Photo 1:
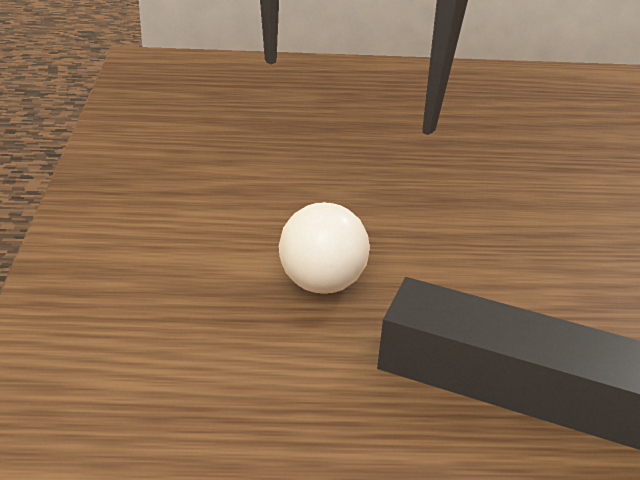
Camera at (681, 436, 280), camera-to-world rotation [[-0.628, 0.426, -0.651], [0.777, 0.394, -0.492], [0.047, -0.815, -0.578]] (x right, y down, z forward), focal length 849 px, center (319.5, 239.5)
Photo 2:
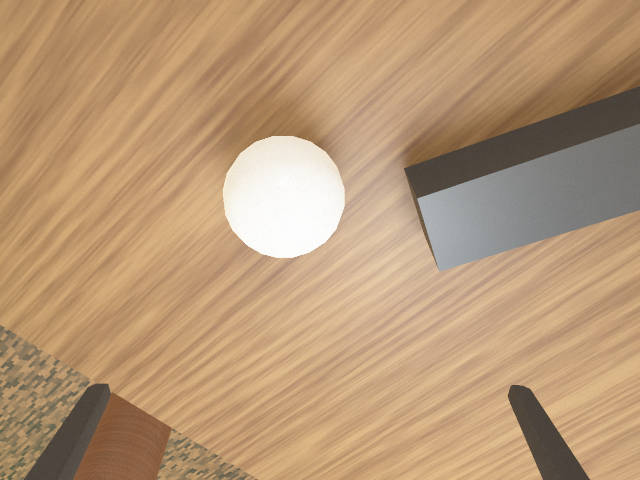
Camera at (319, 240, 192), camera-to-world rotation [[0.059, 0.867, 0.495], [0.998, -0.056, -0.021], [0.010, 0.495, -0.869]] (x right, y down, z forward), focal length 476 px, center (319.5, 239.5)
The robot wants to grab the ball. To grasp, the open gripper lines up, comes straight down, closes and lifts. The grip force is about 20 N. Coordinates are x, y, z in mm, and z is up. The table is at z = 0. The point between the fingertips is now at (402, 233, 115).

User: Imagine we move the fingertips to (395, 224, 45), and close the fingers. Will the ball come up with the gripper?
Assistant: No.
